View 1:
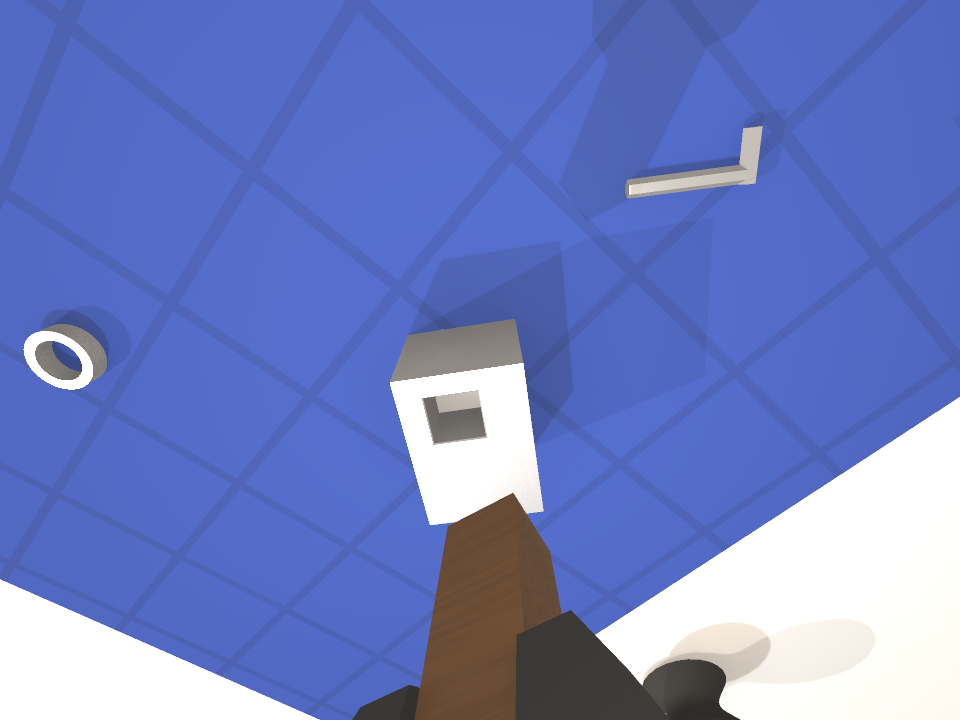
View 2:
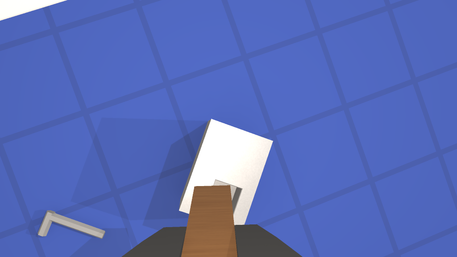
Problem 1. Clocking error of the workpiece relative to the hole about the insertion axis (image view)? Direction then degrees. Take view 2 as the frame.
CCW 21 deg
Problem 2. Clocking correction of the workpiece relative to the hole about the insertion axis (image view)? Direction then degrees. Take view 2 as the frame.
CW 21 deg
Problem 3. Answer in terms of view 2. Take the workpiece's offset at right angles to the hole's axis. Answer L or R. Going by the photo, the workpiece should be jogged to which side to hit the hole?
R
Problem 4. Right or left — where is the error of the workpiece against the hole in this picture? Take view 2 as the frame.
Left
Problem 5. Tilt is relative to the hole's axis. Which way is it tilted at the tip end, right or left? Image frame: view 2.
right
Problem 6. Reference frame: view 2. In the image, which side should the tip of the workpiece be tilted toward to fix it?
Left
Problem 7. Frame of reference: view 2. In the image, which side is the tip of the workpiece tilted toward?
Right
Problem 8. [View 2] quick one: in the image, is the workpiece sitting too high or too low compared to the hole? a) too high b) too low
a
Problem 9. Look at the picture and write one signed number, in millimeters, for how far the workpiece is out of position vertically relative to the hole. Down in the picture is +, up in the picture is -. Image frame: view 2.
-6.0 mm
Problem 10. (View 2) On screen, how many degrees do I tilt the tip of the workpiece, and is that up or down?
12°, down
